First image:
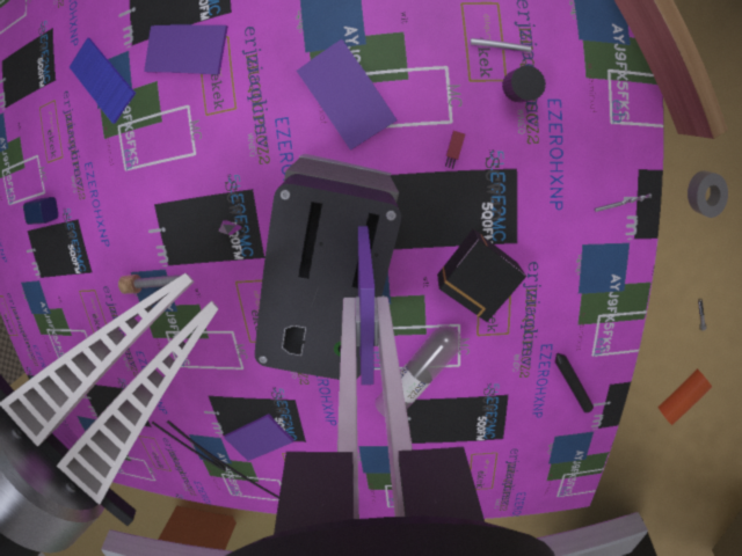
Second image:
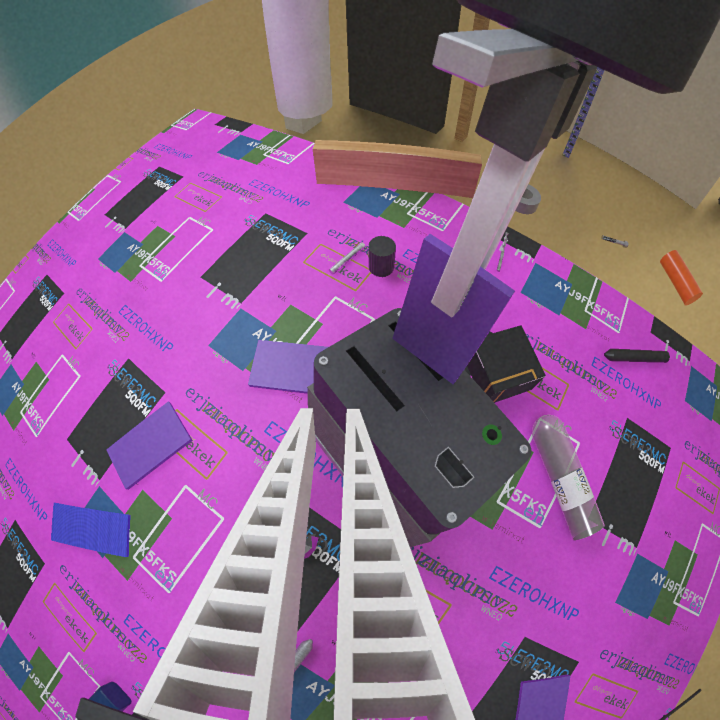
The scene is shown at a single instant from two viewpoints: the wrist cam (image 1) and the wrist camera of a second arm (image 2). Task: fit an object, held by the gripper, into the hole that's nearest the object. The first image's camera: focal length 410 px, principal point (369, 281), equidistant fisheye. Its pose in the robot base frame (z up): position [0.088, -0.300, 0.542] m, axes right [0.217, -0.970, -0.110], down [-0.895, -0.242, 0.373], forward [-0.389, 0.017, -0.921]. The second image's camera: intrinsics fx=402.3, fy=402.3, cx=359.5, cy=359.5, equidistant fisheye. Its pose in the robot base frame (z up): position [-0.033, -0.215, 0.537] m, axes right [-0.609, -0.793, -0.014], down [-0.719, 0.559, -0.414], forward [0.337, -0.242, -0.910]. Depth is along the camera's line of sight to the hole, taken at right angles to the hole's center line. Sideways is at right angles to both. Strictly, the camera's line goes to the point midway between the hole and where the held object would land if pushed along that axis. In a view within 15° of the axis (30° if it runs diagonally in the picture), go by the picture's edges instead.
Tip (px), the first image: (362, 264)
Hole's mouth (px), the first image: (365, 252)
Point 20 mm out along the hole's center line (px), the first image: (366, 267)
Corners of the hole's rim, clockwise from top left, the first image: (369, 213), (379, 215), (362, 289), (352, 287)
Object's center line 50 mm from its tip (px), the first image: (365, 311)
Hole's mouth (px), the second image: (416, 350)
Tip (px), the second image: (424, 358)
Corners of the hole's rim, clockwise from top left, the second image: (388, 325), (395, 321), (445, 375), (438, 380)
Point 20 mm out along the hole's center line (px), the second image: (425, 328)
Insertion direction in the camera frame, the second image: [-0.11, 0.49, 0.86]
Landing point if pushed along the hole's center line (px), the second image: (424, 358)
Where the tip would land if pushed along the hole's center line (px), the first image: (362, 264)
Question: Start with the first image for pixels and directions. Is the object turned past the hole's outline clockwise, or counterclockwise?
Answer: counterclockwise
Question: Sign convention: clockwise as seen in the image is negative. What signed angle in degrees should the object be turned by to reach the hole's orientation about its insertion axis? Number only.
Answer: -12
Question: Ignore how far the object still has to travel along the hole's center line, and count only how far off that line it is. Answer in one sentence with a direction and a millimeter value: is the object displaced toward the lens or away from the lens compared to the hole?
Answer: It is displaced 6.1 mm away from the lens.
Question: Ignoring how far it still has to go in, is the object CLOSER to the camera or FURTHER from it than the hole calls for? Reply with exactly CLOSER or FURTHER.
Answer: FURTHER
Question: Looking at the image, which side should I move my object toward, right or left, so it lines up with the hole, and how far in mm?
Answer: Right, 1.7 mm
